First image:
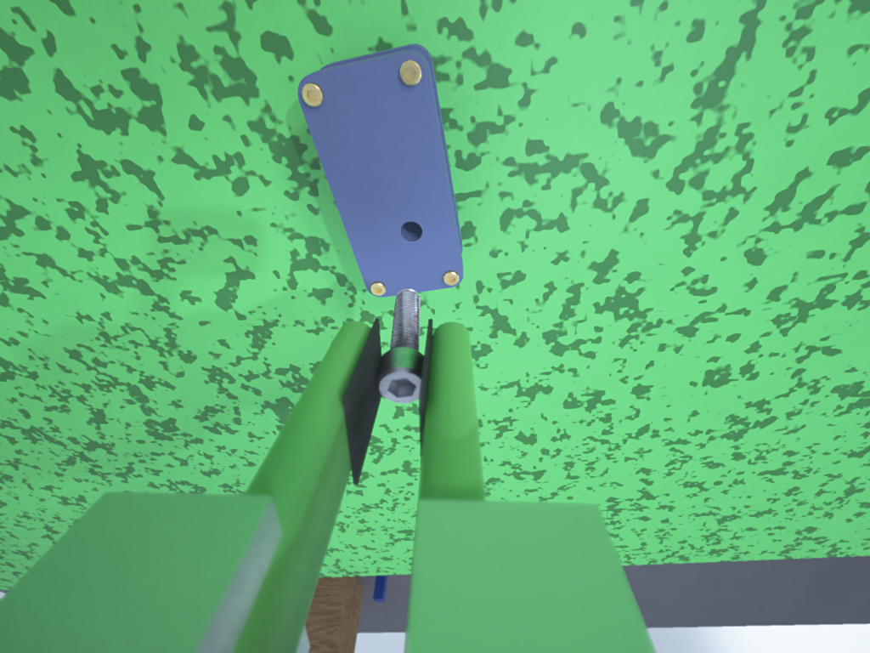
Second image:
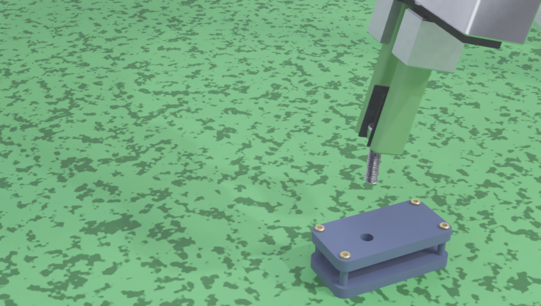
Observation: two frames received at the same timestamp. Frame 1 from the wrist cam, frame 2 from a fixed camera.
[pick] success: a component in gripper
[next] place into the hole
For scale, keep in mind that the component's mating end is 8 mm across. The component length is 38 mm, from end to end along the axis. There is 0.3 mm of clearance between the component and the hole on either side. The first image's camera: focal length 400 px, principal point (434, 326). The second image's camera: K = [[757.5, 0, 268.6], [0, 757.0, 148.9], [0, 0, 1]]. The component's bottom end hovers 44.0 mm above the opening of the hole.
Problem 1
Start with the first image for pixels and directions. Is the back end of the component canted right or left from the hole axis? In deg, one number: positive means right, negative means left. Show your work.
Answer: Leading end at (407, 298)
30 mm back along its center line: (403, 364)
If it were straight, that would be at (397, 366)
The difference has a component of 5.1 px right
At about 3.92 px/mm, that's 5.1 / 3.92 = 1.3 mm
Its back end leans asin(1.3 / 30) = 2° that way, so its leading end points left
Final answer: 2
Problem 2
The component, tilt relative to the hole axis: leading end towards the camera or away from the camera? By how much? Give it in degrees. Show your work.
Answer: If it were straight, the component would be seen about 36° from end-on
It's seen about 34° from end-on
Its back end leans 36 - 34 = 2° towards the camera, so its leading end points away from the camera
Final answer: 2° away
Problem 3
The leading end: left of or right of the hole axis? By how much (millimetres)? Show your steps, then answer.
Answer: Leading end at (407, 298), hole at (411, 231)
Gap along the axis ≈ 44.0 mm
Pushed straight in, it lands at (417, 234)
Its miss has a component of 6.3 px right
Scale that way ≈ 2.52 px/mm
Offset = 6.3 / 2.52 = 2.5 mm
Final answer: 2.5 mm right
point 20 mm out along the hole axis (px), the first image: (407, 256)
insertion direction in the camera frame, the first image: [0.03, -0.63, 0.77]
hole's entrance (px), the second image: (366, 237)
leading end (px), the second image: (371, 180)
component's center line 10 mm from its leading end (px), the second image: (373, 167)
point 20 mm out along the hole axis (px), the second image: (369, 211)
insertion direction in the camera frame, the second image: [-0.01, 0.88, 0.48]
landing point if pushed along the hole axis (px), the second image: (366, 239)
